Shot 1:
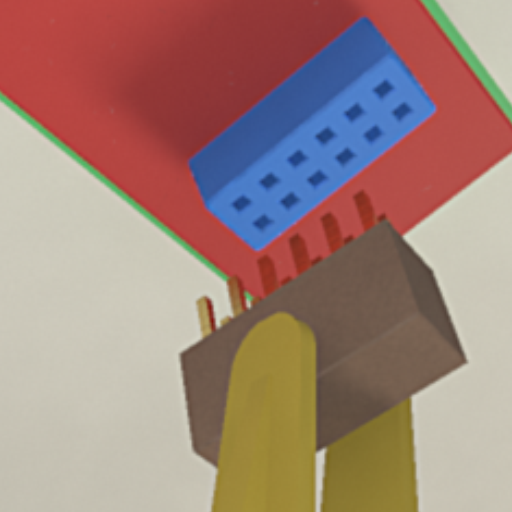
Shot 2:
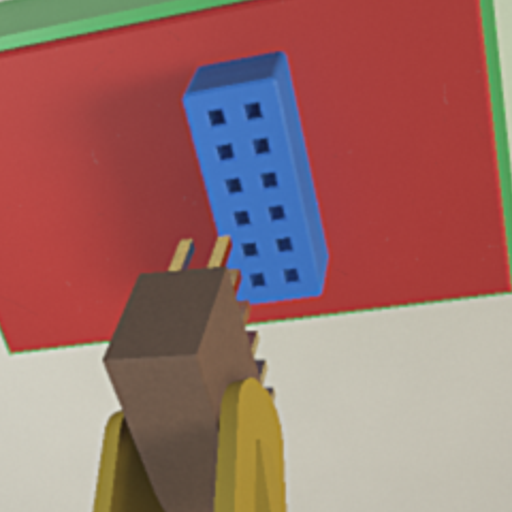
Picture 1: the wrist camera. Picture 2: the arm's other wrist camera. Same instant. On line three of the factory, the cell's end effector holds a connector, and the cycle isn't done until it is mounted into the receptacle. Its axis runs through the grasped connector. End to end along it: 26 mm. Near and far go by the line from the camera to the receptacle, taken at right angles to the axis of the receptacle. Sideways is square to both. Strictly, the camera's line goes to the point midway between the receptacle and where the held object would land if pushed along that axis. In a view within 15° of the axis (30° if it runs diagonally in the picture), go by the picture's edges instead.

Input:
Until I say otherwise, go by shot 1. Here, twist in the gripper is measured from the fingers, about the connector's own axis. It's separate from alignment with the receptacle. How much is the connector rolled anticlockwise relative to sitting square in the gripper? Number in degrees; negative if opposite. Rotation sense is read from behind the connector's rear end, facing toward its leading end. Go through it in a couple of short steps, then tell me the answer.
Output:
Across its leading end, its midline runs from [211, 313] to [376, 204]
Square in the fingers, that would run from [226, 323] to [363, 192]
So it's rolled about 12° clockwise
Answer: -12
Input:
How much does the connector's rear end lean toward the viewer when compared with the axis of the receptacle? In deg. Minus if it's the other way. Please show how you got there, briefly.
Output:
If it were straight, the connector would be seen about 44° from end-on
It's seen about 42° from end-on
Its rear end leans 44 - 42 = 2° toward the viewer, so its leading end points away from the viewer
Answer: +2
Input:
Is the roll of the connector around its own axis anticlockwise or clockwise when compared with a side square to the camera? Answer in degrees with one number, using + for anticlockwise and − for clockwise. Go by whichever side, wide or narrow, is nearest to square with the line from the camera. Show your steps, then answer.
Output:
Across its leading end, its midline runs from [211, 313] to [376, 204]
Square to the camera, that would run from [192, 286] to [391, 235]
So it's rolled about 25° anticlockwise
Answer: +25
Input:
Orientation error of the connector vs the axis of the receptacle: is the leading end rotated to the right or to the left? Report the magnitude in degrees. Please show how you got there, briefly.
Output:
Leading end at [291, 260]
20 mm back along its center line: [319, 369]
If it were straight, that would be at [340, 365]
The difference has a component of 20.2 px to the left
At about 8.4 px/mm, that's 20.2 / 8.4 = 2.4 mm
Its rear end leans asin(2.4 / 20) = 7° that way, so its leading end points to the right
Answer: right, 7 deg
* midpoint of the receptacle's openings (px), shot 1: [321, 158]
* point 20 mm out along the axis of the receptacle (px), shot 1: [369, 247]
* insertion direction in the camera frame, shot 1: [-0.31, -0.68, 0.67]
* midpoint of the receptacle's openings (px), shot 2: [255, 200]
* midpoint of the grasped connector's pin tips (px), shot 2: [230, 321]
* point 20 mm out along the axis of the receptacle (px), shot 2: [233, 271]
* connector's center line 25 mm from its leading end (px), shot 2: [188, 452]
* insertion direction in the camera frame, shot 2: [0.18, -0.59, 0.79]
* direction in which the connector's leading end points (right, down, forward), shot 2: [0.22, -0.67, 0.71]
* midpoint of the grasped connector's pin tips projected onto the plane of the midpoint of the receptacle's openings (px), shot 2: [247, 261]
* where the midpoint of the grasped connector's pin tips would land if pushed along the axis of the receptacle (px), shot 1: [257, 187]
